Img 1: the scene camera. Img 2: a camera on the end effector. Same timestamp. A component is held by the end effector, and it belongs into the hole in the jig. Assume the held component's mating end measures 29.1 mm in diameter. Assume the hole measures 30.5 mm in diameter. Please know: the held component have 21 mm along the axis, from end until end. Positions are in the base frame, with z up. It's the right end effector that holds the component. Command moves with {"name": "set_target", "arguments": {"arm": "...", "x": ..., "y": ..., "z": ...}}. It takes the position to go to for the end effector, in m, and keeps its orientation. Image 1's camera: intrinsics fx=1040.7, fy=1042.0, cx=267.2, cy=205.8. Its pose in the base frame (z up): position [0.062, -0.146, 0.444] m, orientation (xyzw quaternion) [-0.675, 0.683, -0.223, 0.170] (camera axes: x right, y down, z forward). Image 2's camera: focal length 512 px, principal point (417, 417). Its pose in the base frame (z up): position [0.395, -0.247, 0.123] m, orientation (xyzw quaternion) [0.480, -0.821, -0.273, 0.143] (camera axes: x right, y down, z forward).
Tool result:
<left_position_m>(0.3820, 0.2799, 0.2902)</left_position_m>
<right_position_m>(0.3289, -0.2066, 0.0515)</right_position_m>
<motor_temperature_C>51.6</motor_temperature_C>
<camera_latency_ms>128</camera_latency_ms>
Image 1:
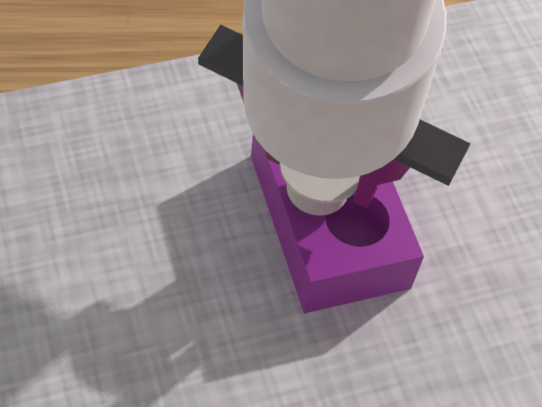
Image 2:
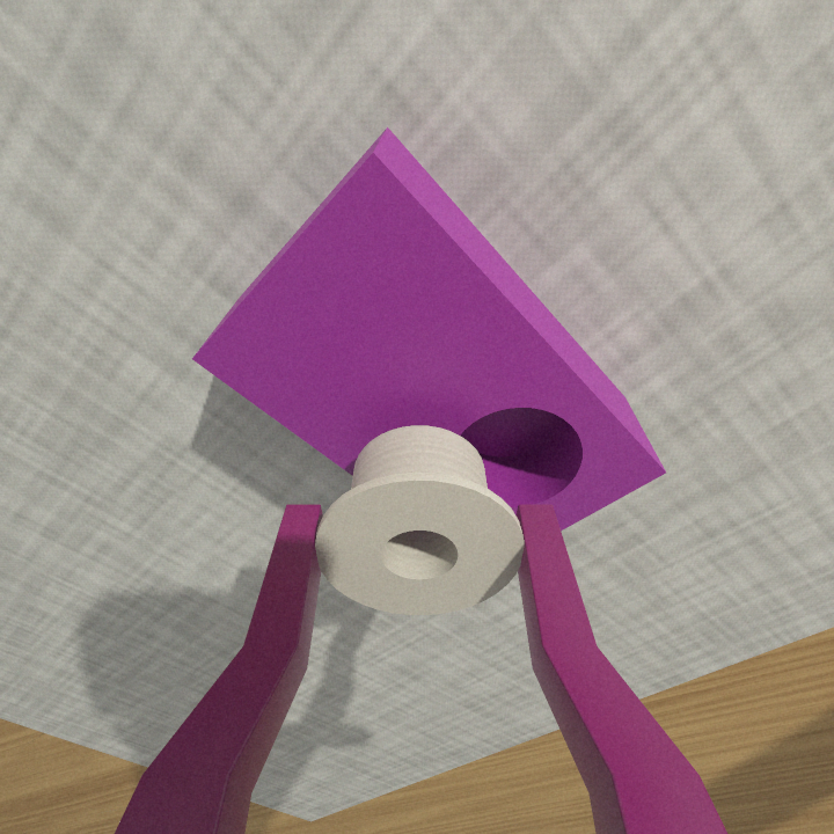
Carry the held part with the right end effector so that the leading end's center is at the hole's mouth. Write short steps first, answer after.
Now at (0.3289, -0.2066, 0.0515)
Move by (-0.0119, -0.0190, -0.0070)
x: 0.3289 - 0.0119 = 0.3170
y: -0.2066 - 0.0190 = -0.2256
z: 0.0515 - 0.0070 = 0.0445
So: {"name": "set_target", "arguments": {"arm": "right", "x": 0.3170, "y": -0.2256, "z": 0.0445}}
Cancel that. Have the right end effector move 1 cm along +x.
{"name": "set_target", "arguments": {"arm": "right", "x": 0.3389, "y": -0.2066, "z": 0.0515}}
